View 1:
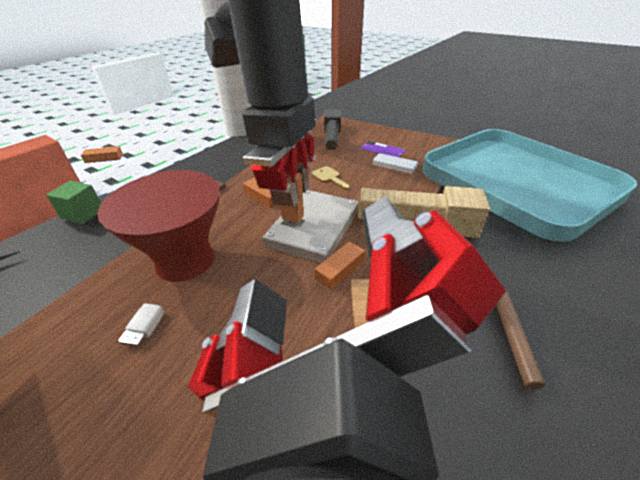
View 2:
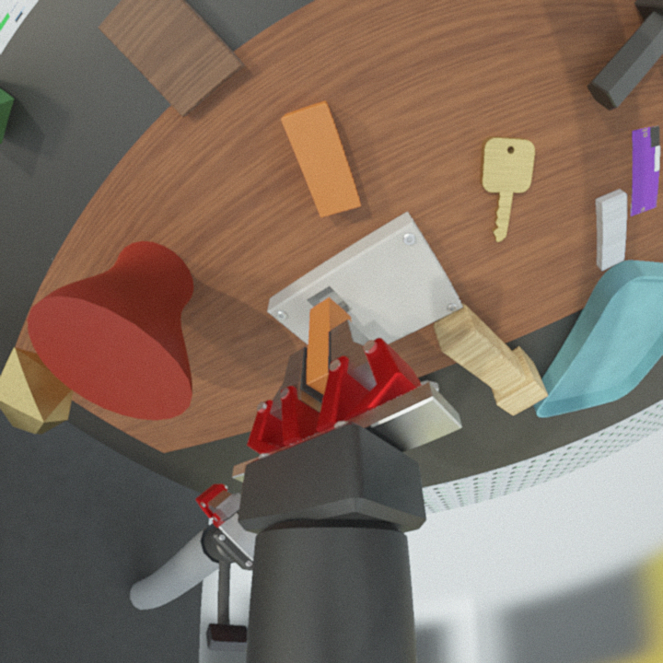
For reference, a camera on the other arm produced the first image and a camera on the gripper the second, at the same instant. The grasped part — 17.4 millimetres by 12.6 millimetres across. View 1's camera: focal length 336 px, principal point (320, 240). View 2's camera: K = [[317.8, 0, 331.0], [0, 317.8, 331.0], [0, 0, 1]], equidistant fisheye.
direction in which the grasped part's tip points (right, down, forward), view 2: [-0.01, -0.72, 0.69]
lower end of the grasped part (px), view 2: (330, 312)
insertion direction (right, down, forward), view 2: [-0.01, -0.72, 0.69]
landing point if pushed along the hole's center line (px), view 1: (293, 222)
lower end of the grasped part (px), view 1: (293, 217)
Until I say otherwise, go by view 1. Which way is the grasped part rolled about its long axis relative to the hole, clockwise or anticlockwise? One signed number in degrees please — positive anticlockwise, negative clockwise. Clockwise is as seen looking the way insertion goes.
3
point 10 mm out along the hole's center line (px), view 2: (329, 318)
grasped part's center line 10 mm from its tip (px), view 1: (292, 209)
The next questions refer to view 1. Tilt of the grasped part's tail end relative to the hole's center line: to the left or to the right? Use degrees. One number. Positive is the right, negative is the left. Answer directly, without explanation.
0
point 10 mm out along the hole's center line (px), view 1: (292, 213)
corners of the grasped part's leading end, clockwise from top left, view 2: (309, 309), (329, 296), (351, 316), (332, 327)
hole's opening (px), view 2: (329, 304)
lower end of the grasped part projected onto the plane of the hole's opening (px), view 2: (330, 305)
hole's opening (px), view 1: (292, 222)
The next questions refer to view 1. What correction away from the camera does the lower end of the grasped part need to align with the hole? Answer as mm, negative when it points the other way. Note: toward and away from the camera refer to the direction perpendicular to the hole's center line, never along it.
0.3
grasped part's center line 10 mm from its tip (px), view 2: (330, 326)
